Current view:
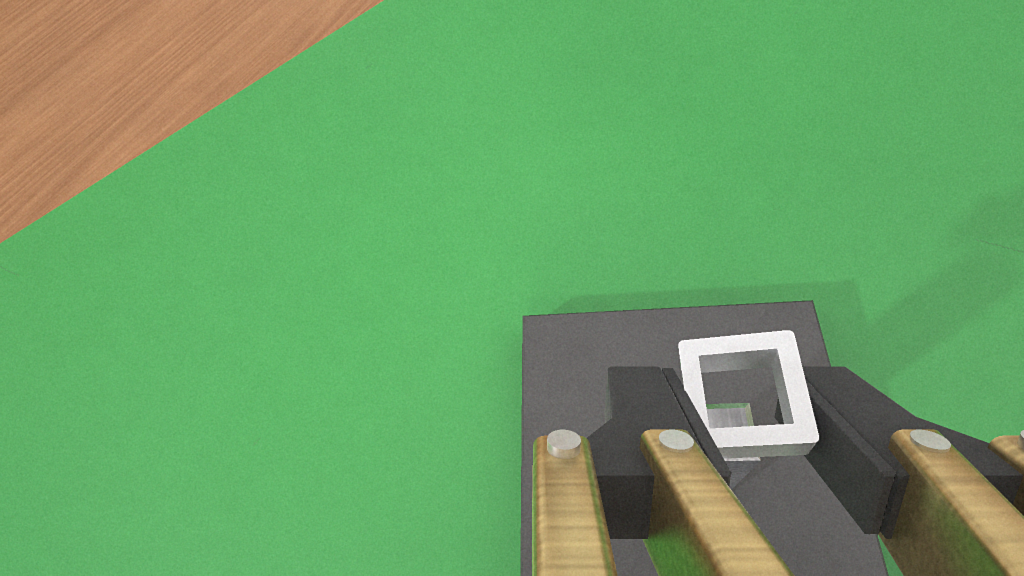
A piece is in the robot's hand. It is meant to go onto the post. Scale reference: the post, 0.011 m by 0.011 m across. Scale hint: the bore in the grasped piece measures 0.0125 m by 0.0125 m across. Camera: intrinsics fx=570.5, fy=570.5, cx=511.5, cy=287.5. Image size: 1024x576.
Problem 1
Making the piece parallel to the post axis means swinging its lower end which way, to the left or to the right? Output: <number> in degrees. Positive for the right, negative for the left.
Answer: -8
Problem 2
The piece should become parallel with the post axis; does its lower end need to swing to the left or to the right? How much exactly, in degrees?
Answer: 8 deg left
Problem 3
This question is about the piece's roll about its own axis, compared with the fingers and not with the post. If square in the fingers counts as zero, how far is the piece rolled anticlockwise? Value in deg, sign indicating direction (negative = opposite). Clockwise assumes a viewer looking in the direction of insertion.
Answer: -1
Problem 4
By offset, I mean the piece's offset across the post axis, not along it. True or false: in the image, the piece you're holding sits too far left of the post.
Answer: False
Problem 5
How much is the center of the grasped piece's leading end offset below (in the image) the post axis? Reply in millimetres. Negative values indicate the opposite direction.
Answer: -2
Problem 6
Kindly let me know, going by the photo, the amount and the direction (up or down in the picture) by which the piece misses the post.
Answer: Up, 2 mm
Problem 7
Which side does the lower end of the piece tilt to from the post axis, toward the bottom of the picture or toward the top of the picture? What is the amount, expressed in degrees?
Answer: 1 deg up
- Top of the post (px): (726, 429)
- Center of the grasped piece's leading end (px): (740, 403)
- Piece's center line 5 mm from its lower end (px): (742, 395)
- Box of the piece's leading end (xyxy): [679, 349, 810, 460]
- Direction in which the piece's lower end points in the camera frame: [0.28, 0.46, 0.84]
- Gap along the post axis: 9 mm
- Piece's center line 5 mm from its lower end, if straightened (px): (746, 394)
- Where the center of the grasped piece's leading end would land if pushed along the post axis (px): (731, 419)
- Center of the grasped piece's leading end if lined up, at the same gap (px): (735, 414)
